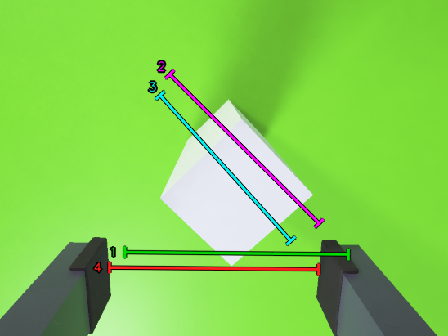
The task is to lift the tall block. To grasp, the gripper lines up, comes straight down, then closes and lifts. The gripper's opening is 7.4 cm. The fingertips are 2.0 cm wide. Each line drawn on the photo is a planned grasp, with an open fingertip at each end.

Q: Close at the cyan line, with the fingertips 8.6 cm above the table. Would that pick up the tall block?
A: Yes
